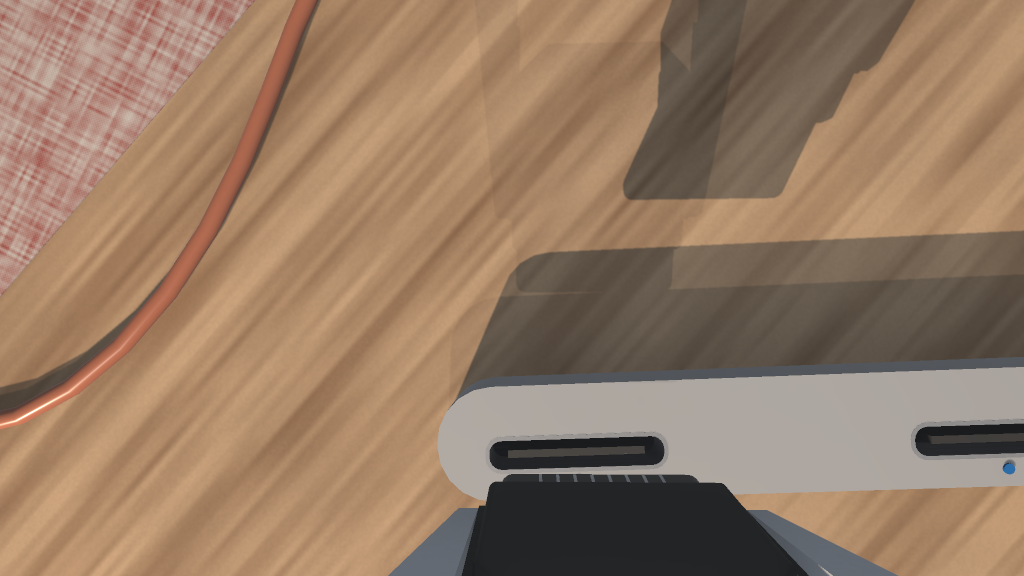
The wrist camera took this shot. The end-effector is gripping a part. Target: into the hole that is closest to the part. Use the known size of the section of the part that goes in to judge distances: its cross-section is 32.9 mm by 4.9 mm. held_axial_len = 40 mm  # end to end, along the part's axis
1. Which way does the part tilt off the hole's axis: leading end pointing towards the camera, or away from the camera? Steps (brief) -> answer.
Leading end at (599, 488)
20 mm back along its center line: (615, 544)
If it were straight, that would be at (616, 535)
The difference has a component of 8.6 px away from the camera
At about 7.54 px/mm, that's 8.6 / 7.54 = 1.1 mm
Its back end leans asin(1.1 / 20) = 3° that way, so its leading end points towards the camera
Answer: Towards
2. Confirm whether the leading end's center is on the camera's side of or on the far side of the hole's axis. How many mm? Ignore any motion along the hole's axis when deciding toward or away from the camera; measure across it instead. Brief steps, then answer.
Leading end at (599, 488), hole at (576, 453)
Gap along the axis ≈ 15.0 mm
Pushed straight in, it lands at (591, 463)
Its miss has a component of 14.3 px away from the camera
Scale that way ≈ 5.25 px/mm
Offset = 14.3 / 5.25 = 2.7 mm
Answer: Far side, 2.7 mm
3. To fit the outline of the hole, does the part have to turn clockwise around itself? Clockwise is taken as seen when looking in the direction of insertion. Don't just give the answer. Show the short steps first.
Across its leading end, its midline runs from (502, 487) to (698, 488)
Matched to the hole, that would run from (502, 491) to (698, 485)
So it's rolled about 2° clockwise
Answer: No
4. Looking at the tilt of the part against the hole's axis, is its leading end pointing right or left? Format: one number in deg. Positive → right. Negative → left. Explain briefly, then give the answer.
Leading end at (599, 488)
20 mm back along its center line: (615, 544)
If it were straight, that would be at (616, 535)
The difference has a component of 2.7 px left
At about 7.47 px/mm, that's 2.7 / 7.47 = 0.4 mm
Its back end leans asin(0.4 / 20) = 1° that way, so its leading end points right
Answer: 1
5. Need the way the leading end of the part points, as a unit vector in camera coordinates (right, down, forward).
[0.04, -0.05, 1.00]
